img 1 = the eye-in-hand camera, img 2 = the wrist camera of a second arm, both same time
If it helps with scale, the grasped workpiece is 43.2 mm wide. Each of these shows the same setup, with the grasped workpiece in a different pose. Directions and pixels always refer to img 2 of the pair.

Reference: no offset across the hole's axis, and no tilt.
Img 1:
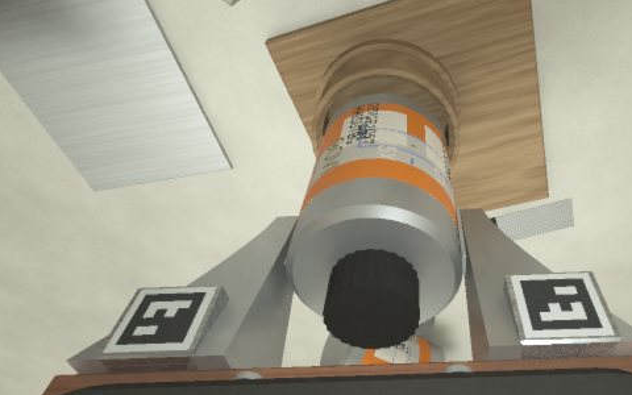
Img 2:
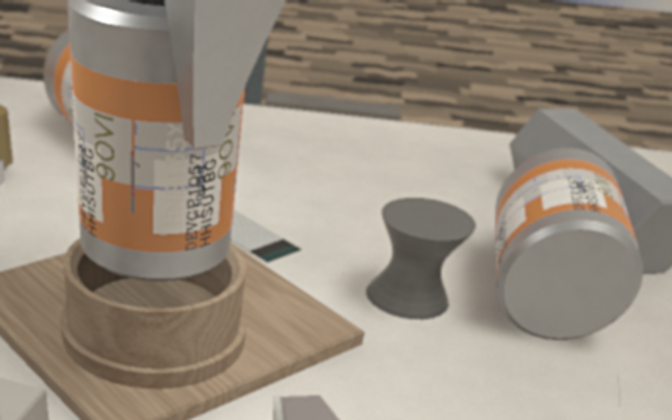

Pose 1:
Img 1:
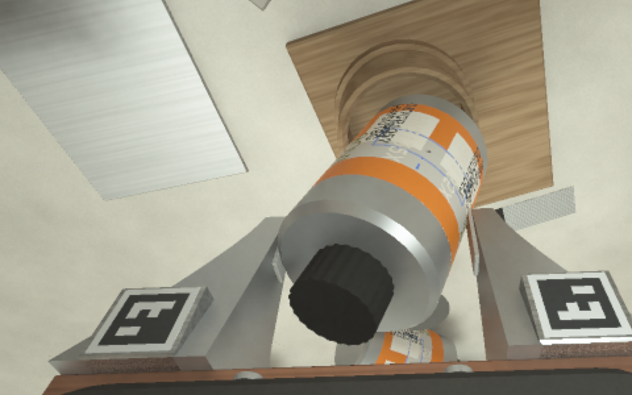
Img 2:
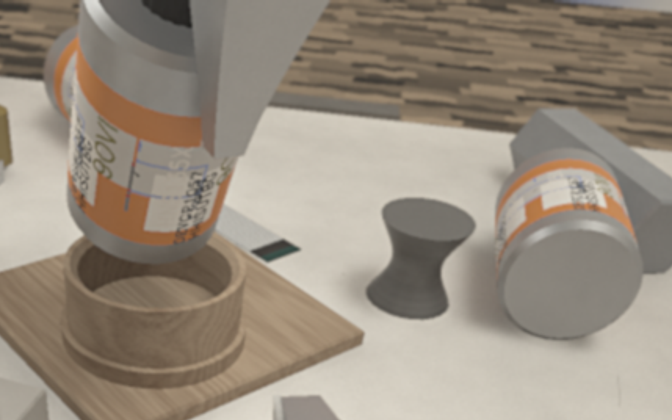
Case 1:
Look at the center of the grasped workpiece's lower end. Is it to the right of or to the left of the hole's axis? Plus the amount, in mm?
left, 4 mm
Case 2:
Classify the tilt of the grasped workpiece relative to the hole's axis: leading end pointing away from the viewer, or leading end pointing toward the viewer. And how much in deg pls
away, 22°
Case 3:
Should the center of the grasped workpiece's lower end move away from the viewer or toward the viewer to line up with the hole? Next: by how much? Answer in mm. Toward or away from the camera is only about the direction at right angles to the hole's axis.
toward, 4 mm
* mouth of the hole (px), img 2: (155, 262)
